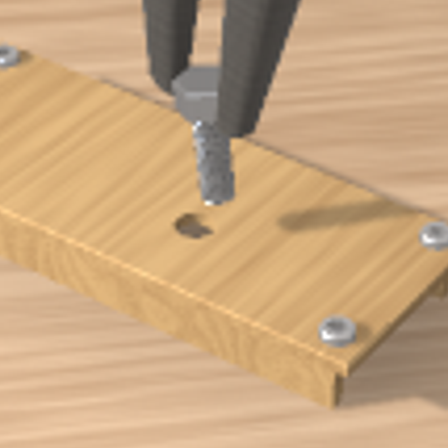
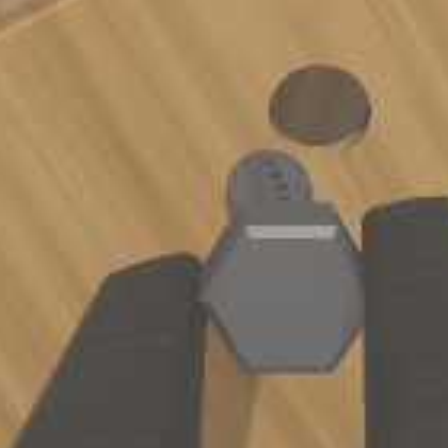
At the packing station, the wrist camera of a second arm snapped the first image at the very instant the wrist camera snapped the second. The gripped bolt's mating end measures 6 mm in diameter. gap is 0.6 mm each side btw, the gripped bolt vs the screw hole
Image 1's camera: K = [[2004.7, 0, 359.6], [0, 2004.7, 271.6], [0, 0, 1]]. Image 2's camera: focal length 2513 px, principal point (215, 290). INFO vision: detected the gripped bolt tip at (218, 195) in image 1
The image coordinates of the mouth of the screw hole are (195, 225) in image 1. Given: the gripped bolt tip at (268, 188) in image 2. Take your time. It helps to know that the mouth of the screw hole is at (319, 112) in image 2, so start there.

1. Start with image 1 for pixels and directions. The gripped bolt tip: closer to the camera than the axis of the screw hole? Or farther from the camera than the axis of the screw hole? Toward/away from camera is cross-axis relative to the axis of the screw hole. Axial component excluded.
Closer
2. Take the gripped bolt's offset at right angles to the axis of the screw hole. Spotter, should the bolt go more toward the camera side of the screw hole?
No
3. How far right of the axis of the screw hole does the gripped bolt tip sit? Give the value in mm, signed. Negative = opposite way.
4
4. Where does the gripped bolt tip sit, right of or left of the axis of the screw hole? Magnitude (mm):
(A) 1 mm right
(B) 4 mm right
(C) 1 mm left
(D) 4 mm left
B
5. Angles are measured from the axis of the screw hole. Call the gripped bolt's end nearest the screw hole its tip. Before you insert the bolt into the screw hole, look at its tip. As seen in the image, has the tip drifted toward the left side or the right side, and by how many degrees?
The right side, 6.4 degrees
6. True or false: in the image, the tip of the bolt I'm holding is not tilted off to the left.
True
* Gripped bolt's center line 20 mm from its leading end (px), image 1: (206, 95)
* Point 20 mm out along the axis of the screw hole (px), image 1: (196, 127)
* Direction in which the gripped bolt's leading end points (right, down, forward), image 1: [0.05, 0.78, 0.62]
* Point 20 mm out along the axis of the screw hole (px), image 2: (329, 227)
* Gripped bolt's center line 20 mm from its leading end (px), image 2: (286, 285)
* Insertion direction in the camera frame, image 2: [0.01, -0.43, 0.90]
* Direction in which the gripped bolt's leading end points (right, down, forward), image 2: [-0.04, -0.33, 0.94]
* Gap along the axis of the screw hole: 8 mm
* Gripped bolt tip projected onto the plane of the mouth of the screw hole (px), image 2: (266, 144)
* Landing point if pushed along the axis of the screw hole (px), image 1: (217, 233)
